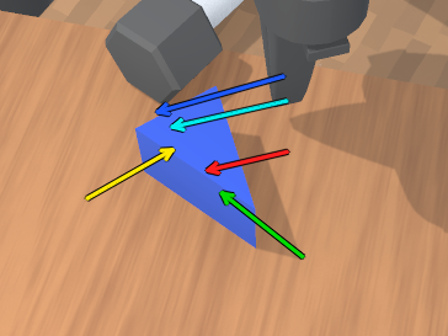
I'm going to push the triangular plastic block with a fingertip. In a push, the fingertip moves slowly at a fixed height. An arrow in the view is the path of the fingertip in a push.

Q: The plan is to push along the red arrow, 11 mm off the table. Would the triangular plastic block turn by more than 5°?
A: No
